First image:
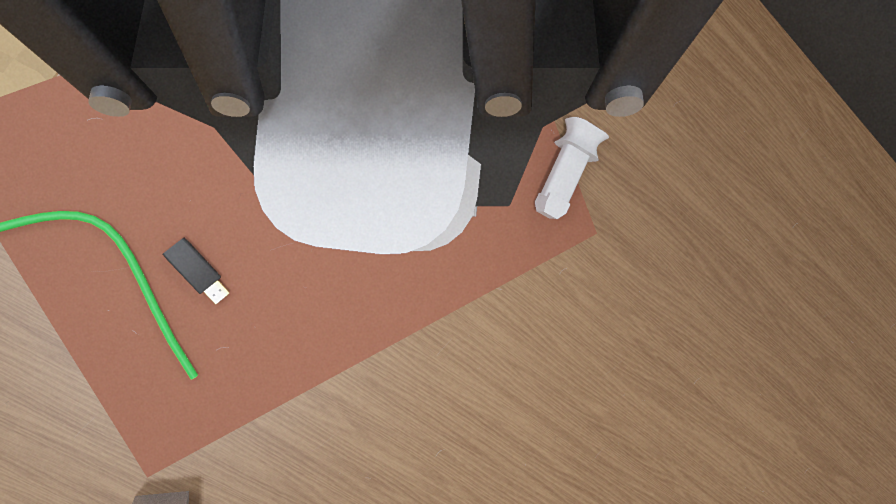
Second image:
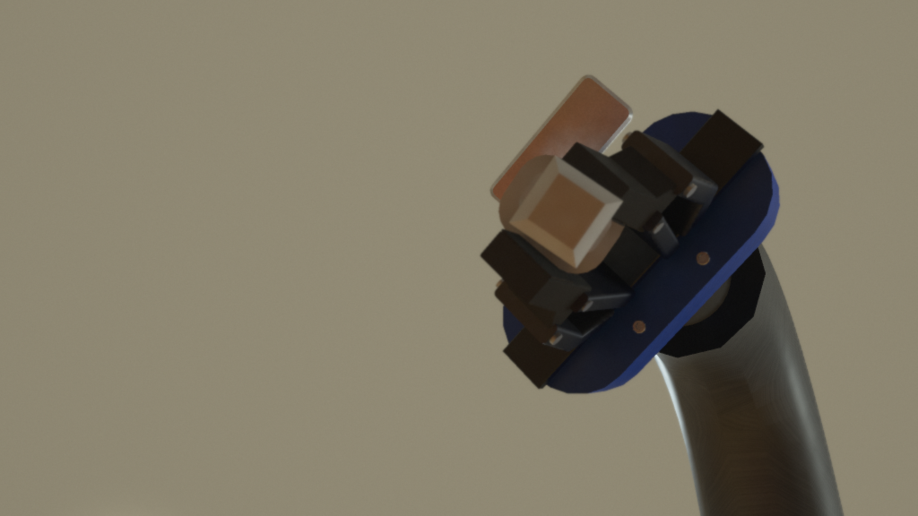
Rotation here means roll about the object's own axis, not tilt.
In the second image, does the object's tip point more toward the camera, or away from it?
Toward
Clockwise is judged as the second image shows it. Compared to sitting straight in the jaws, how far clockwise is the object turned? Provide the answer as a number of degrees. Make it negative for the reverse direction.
-6
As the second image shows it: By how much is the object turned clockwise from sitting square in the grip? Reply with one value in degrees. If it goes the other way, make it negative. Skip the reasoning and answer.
-6
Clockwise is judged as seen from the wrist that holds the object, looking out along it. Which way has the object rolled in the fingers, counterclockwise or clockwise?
Clockwise
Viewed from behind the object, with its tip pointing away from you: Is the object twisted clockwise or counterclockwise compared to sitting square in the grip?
Clockwise
